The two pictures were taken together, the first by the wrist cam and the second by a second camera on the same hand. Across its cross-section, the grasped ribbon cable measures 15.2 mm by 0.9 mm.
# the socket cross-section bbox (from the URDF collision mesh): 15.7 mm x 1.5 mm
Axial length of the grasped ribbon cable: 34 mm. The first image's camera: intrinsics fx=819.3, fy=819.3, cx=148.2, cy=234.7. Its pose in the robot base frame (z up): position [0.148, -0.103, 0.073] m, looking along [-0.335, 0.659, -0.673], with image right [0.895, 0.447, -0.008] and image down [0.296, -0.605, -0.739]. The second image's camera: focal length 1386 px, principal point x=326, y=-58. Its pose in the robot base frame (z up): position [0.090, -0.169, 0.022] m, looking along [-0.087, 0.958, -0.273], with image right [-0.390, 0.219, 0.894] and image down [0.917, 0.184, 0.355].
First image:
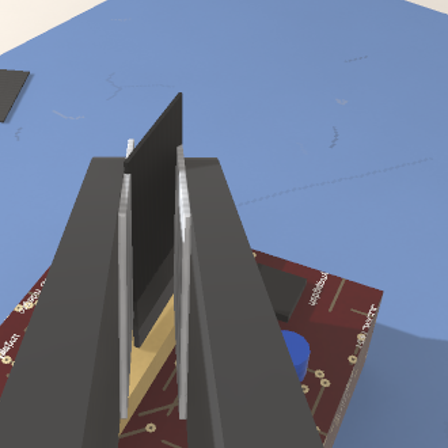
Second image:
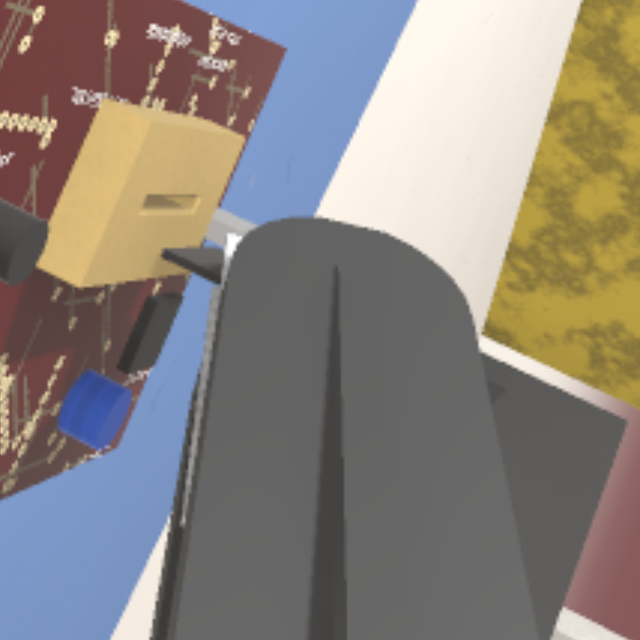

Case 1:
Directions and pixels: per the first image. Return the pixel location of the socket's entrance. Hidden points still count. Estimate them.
x=100, y=347
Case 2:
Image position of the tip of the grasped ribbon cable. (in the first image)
x=159, y=310
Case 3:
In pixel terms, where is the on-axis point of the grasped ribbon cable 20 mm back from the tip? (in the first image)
x=157, y=211
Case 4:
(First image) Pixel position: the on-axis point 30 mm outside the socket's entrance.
x=88, y=183
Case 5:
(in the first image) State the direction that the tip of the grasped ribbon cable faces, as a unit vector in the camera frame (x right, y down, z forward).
[0.03, 0.71, 0.70]
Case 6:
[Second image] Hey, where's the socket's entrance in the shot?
x=172, y=204
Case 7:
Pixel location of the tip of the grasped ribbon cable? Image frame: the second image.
x=189, y=251
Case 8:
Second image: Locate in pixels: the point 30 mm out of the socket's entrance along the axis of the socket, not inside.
x=457, y=338
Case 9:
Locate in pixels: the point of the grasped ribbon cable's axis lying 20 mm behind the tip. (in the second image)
x=362, y=335
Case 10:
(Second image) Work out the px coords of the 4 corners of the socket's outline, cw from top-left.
x=147, y=196, x=200, y=198, x=194, y=211, x=140, y=211
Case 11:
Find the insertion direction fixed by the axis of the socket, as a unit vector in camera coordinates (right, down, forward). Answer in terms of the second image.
[-0.89, -0.35, 0.27]
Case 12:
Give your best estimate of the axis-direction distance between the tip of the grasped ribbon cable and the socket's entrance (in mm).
1
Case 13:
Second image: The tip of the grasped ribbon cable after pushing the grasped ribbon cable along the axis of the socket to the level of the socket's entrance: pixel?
x=183, y=248
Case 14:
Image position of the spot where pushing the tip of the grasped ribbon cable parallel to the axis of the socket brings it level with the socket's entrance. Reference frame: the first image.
x=159, y=313
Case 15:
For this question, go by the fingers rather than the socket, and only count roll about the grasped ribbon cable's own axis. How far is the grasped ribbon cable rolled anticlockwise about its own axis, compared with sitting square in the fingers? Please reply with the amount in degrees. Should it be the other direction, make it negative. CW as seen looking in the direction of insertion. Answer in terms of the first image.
-25.6
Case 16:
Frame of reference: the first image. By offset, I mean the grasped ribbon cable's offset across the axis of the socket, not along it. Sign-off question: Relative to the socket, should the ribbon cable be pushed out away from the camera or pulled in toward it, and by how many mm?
In toward the camera, 6 mm
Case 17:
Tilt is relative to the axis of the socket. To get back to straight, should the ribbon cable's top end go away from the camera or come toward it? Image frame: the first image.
Away
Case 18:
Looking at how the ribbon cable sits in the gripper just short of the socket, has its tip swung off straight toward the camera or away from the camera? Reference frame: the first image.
Its tip has swung 2.0° away from the camera.
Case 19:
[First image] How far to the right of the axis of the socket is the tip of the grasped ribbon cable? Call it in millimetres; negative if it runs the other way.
9
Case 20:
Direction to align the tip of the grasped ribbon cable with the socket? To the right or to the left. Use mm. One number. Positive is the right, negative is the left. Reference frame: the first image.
-9
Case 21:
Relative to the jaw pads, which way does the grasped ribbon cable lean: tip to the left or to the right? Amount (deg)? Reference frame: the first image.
1.6 degrees right
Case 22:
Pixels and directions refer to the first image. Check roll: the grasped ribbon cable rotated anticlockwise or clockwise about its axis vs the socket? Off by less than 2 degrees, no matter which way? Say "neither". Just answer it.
neither
